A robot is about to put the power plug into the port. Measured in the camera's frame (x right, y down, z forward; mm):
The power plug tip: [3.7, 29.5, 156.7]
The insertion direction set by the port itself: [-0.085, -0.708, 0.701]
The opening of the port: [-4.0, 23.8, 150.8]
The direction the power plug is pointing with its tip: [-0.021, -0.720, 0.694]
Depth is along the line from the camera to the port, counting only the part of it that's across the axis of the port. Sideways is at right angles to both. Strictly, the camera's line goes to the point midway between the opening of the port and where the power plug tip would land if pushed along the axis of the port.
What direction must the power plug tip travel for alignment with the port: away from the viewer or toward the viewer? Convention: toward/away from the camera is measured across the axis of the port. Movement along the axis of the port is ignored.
Toward
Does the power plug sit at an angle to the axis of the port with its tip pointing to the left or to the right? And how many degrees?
Right, 4°
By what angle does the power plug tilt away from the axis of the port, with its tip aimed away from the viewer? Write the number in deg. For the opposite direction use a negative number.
-1
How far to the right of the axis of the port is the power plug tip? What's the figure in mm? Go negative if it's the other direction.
7.2
